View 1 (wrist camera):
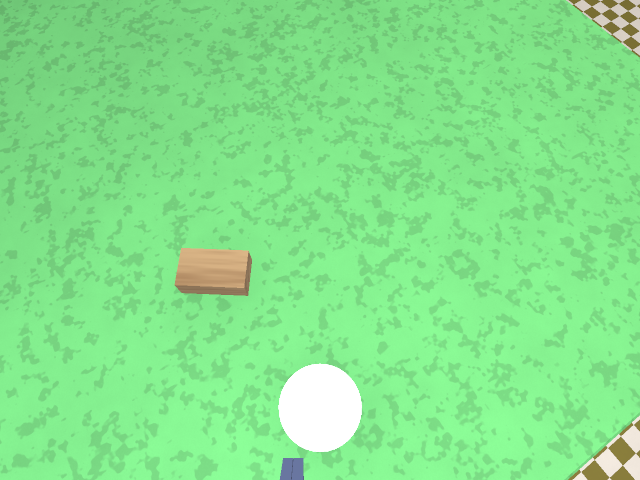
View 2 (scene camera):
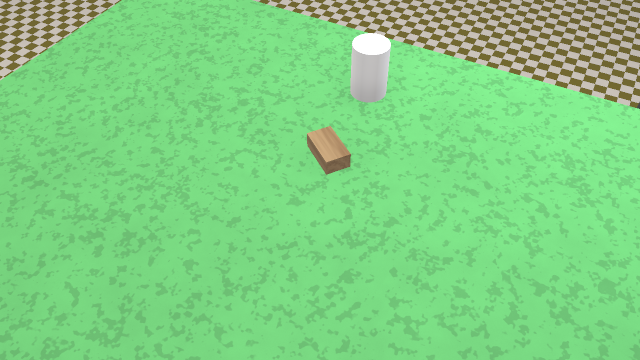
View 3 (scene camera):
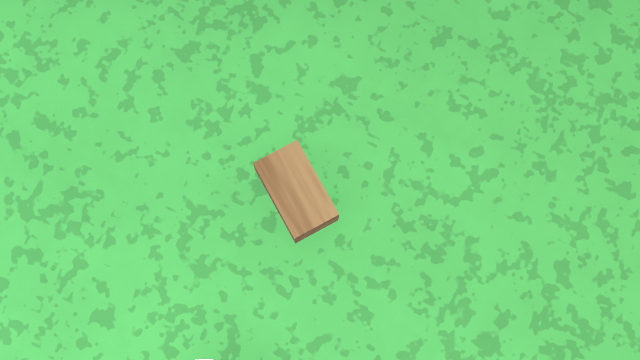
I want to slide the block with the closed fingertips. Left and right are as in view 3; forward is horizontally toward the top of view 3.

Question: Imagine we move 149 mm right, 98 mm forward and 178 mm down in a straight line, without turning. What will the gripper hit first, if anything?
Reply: The table
